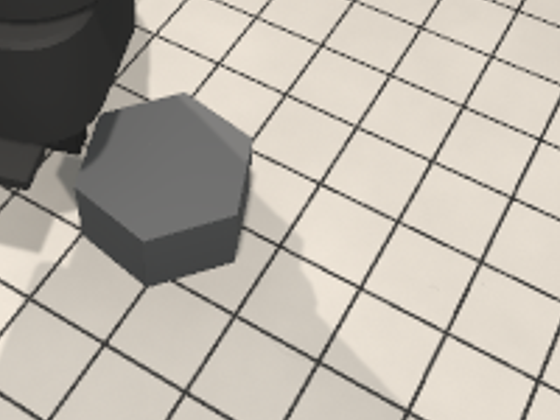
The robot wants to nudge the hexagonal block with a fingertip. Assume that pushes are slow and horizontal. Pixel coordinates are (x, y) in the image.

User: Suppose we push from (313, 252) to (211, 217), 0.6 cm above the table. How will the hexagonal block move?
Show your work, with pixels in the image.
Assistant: In the image, it goes mostly left.
The center of mass is at (166, 187). Projected to the push's height, it's at (167, 202).
The push's line passes through the center of mass.
Pushing left, through the center of mass, slides it with almost no turn.
Answer: It slides along with almost no turn.
